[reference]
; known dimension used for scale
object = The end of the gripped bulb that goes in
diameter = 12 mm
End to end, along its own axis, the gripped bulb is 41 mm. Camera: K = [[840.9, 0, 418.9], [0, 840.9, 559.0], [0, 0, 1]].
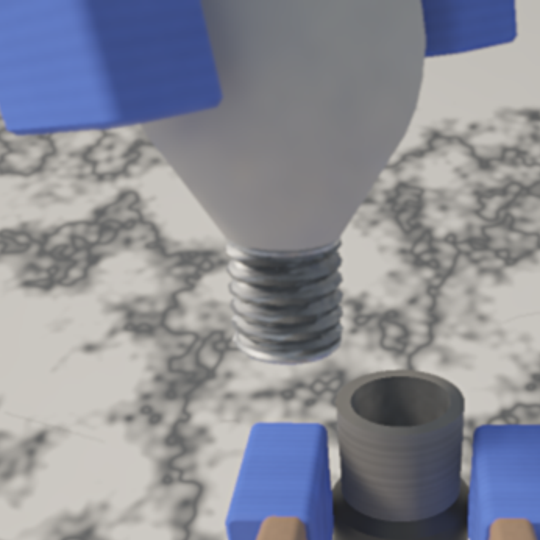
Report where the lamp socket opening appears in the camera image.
(400, 400)

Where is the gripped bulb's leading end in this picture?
(289, 342)

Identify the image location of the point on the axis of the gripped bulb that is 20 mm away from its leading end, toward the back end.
(277, 142)

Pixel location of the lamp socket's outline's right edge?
(450, 398)

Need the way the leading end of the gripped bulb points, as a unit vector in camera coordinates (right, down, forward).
[-0.05, 0.77, 0.63]

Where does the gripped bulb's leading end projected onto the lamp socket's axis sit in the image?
(400, 309)

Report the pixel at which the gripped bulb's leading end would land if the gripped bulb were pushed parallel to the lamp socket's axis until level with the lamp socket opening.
(298, 437)

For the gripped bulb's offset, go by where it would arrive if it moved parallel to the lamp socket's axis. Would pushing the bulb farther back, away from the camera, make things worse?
No

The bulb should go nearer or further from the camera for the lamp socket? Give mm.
Further, 8 mm.

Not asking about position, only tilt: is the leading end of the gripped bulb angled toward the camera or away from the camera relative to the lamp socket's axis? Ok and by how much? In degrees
1° toward

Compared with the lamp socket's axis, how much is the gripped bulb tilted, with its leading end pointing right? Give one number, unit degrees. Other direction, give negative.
-2
